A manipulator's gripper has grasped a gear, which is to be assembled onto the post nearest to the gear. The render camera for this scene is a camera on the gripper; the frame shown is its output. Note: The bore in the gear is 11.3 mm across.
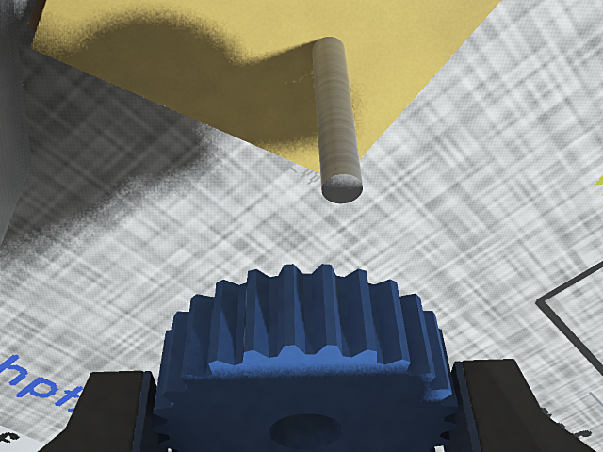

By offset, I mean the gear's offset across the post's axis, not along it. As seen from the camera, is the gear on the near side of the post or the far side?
far

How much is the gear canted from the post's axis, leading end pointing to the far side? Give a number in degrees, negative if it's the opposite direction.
3

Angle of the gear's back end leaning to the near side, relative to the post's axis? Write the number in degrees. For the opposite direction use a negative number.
3

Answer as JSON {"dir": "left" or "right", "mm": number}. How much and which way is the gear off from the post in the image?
{"dir": "left", "mm": 9.1}

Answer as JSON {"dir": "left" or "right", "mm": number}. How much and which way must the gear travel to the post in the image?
{"dir": "right", "mm": 9.1}
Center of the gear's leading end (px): (303, 355)
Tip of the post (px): (342, 189)
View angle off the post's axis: 45 degrees
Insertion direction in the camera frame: [-0.02, -0.74, 0.67]
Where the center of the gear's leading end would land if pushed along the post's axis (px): (298, 195)
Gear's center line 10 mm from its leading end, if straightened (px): (305, 411)
